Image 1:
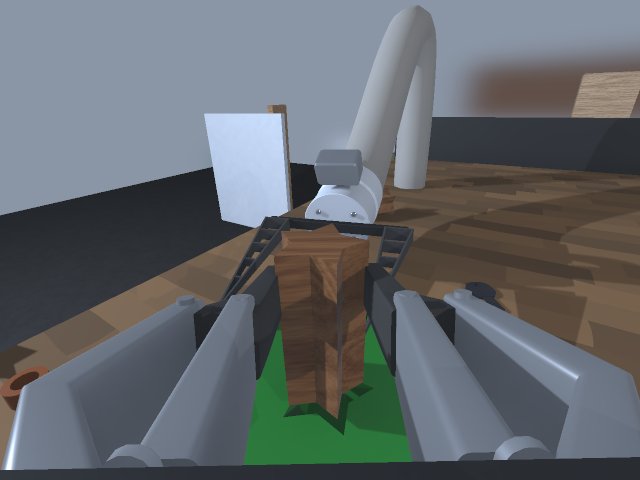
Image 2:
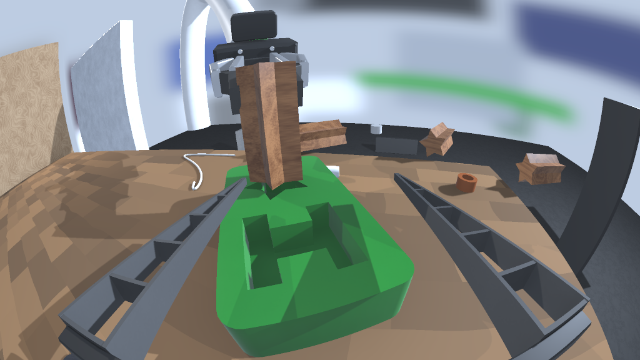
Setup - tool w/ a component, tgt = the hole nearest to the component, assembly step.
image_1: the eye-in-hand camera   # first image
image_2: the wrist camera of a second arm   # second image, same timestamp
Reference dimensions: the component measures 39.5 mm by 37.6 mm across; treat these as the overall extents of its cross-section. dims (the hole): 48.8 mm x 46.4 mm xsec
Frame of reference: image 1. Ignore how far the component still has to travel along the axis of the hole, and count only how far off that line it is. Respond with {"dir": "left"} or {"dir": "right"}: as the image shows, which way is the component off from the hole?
{"dir": "left"}
